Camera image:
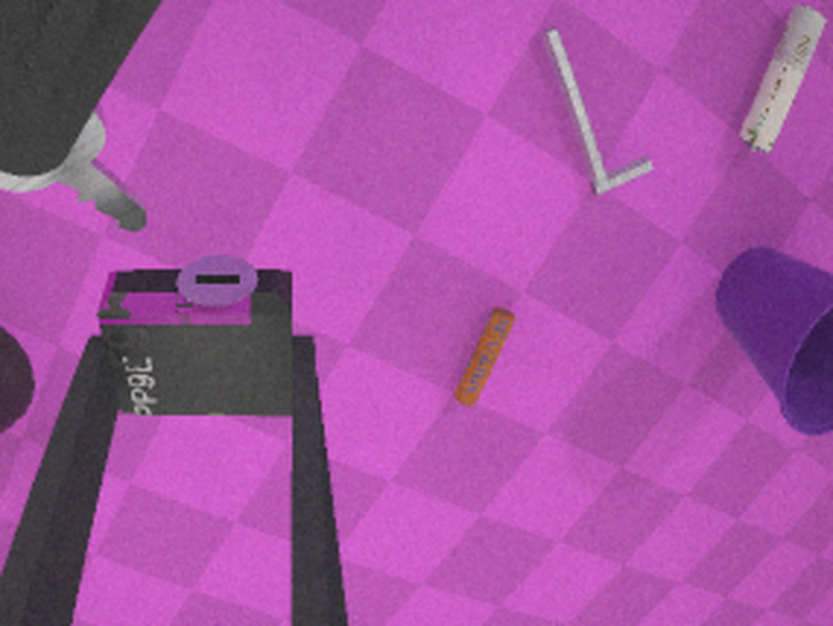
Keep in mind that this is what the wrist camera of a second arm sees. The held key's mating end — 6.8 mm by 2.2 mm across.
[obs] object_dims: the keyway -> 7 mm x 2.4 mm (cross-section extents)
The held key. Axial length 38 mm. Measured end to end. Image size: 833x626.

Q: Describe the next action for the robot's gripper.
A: Tilt the held key's rear end 28.8° right and 17.5° to the far side, pivoting on its tip. Twist it 7.0° clockwise, as seen from its rear end. Move the held key 11.3 mm right and 9.5 mm to the near side. Then push it straight in.

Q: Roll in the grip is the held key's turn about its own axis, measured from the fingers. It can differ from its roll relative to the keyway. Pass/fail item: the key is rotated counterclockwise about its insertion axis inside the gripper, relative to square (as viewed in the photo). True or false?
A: True

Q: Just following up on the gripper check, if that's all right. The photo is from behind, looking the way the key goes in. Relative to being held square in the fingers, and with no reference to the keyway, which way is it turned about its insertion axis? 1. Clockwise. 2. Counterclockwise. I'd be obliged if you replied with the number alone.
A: 2

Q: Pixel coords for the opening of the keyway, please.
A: [217, 279]

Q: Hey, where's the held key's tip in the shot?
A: [139, 224]

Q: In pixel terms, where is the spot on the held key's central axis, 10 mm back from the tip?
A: [102, 193]

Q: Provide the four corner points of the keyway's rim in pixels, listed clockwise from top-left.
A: [196, 275], [240, 274], [239, 284], [194, 284]

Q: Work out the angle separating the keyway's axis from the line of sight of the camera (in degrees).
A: 51.3

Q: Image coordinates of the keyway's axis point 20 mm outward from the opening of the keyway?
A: [208, 169]

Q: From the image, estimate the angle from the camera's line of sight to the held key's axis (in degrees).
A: 48.7

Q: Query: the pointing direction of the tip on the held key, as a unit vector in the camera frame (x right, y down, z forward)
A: [0.42, 0.39, 0.82]

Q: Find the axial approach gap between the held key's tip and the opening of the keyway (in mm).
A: 5.7

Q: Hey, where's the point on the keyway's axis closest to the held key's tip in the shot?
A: [214, 250]

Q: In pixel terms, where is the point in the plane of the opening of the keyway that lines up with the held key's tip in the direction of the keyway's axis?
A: [144, 253]

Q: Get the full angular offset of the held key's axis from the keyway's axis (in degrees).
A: 33.3
